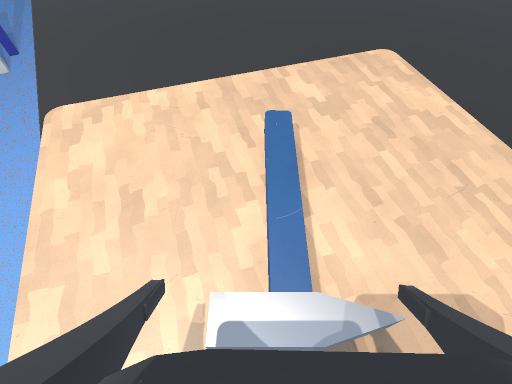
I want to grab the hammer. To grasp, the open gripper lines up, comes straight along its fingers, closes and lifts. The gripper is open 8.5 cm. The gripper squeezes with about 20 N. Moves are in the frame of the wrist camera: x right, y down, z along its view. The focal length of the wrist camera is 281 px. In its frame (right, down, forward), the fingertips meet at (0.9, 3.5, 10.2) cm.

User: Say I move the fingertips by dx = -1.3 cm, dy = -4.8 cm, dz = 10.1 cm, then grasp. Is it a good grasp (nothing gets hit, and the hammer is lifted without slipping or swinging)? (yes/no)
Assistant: no

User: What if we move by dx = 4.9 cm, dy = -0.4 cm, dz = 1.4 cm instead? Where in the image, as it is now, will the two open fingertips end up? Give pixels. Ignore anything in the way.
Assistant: (295, 264) and (500, 269)

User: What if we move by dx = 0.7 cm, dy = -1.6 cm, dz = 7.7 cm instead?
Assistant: (214, 220) and (347, 223)

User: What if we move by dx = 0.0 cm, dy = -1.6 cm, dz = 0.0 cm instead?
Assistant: (165, 242) and (397, 247)

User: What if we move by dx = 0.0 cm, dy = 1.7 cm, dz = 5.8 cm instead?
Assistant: (197, 280) and (346, 284)
